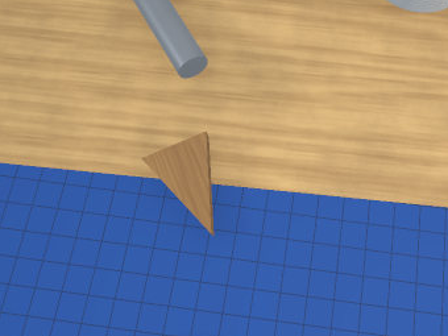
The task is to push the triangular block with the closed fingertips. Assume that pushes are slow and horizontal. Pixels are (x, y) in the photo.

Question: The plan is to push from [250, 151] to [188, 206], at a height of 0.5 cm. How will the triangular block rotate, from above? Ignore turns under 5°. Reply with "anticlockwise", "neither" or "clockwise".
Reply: clockwise
